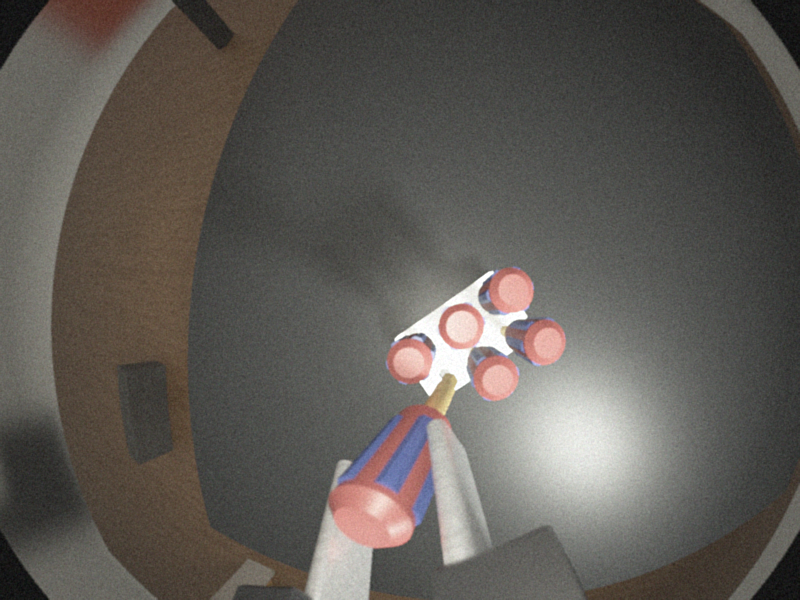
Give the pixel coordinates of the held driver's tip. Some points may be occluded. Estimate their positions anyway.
[449, 380]
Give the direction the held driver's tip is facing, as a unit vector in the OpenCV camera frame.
[0.34, -0.08, 0.94]
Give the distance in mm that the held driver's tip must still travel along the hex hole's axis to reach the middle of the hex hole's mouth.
Hard to tell when looking along the axis: probably 42 to 61 mm. A look from the side would settle it.
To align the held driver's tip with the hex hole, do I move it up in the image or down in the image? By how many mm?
9.0 mm down
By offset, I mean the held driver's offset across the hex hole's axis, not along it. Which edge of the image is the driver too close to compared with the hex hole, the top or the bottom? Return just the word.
top
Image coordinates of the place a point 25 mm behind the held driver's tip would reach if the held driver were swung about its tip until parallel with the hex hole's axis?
[451, 396]
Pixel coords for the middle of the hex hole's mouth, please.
[444, 373]
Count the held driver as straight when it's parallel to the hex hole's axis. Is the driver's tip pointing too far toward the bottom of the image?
No
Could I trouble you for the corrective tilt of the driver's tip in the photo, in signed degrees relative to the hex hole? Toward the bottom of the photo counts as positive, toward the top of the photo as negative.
+7°
